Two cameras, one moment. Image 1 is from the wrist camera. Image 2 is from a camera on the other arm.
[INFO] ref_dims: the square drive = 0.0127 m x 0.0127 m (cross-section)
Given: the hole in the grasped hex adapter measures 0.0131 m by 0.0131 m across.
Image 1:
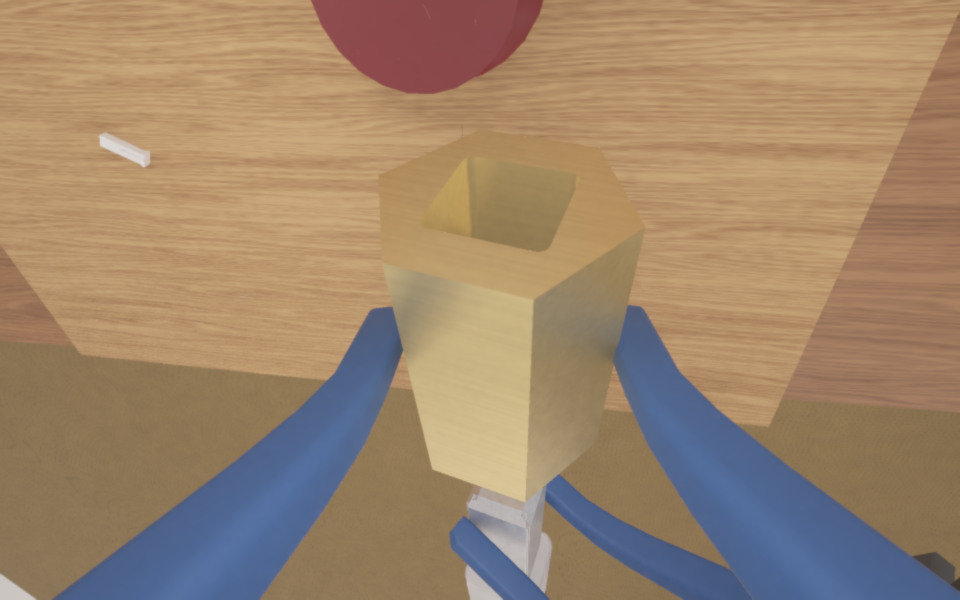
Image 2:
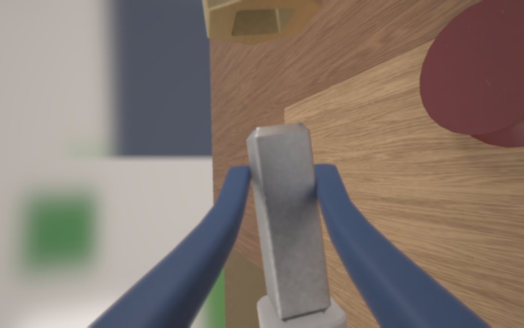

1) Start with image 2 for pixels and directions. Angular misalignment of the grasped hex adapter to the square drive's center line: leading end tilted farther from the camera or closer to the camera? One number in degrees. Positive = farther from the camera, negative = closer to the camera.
0
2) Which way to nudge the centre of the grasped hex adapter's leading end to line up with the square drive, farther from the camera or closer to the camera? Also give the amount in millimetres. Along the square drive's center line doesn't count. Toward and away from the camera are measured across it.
0.1 mm closer
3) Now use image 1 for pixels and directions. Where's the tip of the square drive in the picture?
[507, 482]
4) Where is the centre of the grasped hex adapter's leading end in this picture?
[506, 415]
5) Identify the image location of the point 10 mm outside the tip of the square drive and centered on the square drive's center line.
[507, 457]
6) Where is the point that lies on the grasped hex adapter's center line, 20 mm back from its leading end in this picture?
[504, 334]
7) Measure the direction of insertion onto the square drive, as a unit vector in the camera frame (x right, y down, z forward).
[0.05, 0.68, 0.73]
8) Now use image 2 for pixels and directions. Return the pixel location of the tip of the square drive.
[274, 126]
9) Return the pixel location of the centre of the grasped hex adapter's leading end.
[261, 23]
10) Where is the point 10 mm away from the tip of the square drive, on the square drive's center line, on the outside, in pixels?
[269, 84]
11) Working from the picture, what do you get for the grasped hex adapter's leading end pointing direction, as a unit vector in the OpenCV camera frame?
[0.13, 0.99, 0.06]
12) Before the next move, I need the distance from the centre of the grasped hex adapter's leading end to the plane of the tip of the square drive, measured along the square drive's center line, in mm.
24.0
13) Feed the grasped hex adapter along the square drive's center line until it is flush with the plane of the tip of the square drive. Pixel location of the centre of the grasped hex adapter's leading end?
[275, 126]
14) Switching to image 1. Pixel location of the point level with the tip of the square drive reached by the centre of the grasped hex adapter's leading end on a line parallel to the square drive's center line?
[507, 481]
